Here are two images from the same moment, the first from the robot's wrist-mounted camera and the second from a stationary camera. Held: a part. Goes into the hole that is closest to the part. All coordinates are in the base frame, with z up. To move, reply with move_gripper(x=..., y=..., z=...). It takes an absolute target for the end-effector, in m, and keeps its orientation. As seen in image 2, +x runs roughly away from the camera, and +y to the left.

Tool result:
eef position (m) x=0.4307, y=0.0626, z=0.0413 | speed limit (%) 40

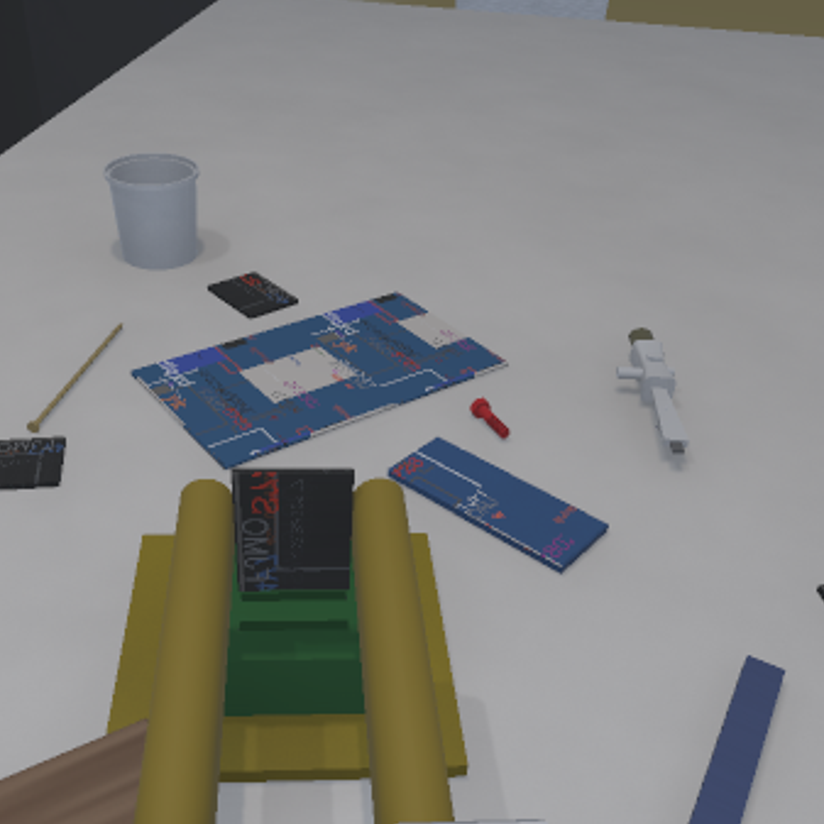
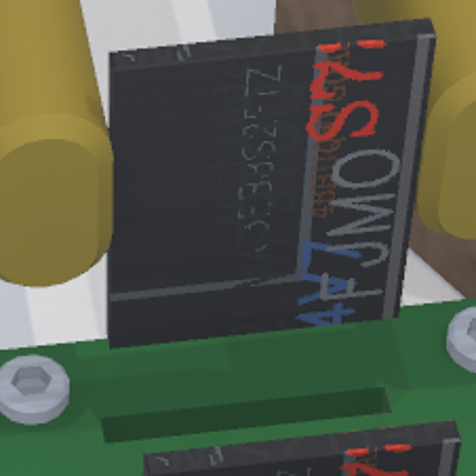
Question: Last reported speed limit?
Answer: 40%
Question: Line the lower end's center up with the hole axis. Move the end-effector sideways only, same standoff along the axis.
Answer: move_gripper(x=0.4307, y=0.0626, z=0.0413)
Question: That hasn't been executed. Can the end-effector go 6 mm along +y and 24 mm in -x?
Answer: move_gripper(x=0.4067, y=0.0686, z=0.0413)
